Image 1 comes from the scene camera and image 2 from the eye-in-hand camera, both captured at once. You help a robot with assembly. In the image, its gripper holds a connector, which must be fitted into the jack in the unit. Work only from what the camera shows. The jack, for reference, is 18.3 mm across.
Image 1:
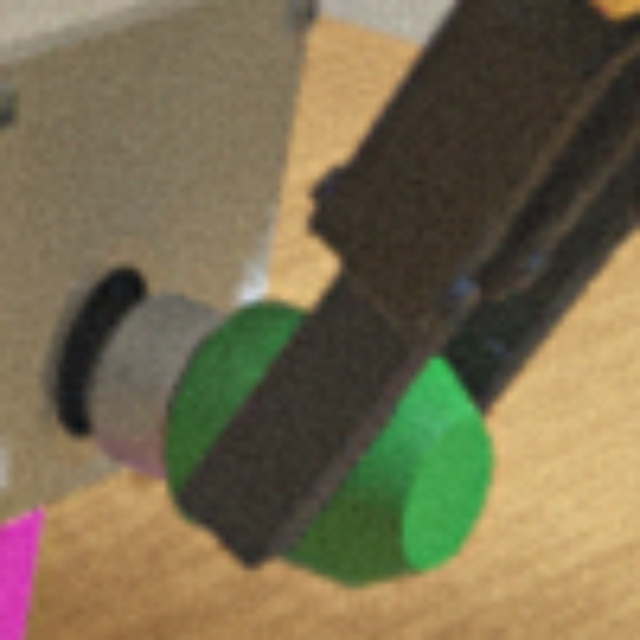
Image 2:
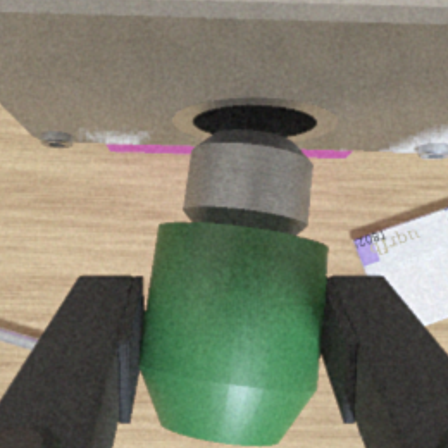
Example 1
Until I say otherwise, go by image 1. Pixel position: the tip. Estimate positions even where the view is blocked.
(123,368)
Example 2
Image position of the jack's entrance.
(102,352)
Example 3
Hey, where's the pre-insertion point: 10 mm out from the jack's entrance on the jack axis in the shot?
(189,381)
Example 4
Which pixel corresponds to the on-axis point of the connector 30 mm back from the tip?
(371,464)
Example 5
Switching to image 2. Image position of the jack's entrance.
(254,123)
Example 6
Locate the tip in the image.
(253,142)
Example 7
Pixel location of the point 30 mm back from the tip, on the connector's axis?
(228,357)
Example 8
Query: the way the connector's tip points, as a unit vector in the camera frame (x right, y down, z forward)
[0.13, -0.95, 0.28]
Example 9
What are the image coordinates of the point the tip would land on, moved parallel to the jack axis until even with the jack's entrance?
(253,125)
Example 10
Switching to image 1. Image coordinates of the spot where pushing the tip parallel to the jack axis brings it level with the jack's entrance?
(101,361)
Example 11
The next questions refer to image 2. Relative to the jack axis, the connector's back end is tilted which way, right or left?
Left
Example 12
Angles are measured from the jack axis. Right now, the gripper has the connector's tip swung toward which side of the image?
Right
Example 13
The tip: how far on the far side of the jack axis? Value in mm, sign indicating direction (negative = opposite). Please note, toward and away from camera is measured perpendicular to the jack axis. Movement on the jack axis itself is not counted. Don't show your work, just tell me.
+1
